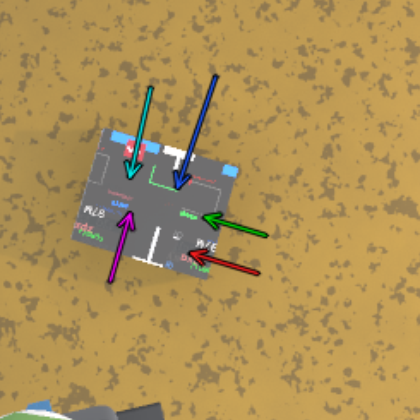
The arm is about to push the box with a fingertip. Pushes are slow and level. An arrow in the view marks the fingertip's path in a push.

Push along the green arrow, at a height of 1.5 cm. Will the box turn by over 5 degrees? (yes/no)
no
